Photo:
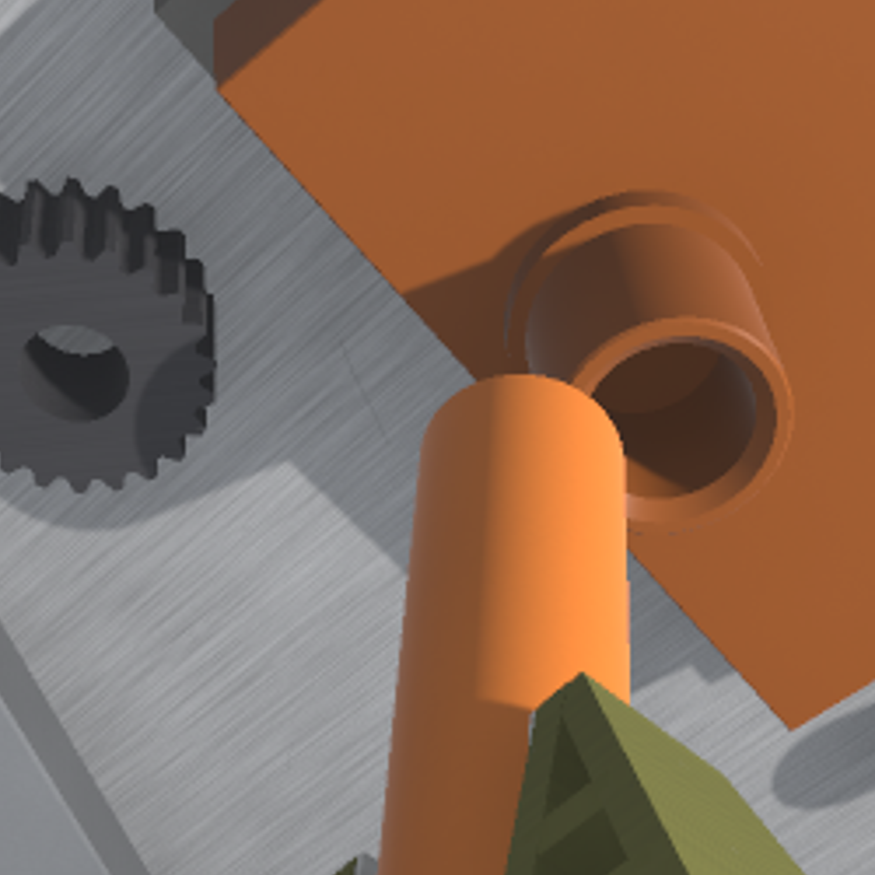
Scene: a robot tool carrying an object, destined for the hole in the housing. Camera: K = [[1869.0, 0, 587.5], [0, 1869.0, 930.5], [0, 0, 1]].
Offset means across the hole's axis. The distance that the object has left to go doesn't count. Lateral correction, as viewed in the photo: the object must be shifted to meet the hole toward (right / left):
Right
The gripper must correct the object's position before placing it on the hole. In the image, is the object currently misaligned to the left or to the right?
To the left
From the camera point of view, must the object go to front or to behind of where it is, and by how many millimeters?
To behind, 19.4 mm
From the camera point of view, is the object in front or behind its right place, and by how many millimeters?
In front, 19.4 mm
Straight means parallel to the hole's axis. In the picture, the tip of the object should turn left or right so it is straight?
left
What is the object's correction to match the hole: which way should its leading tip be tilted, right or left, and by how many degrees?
Left, 8 degrees
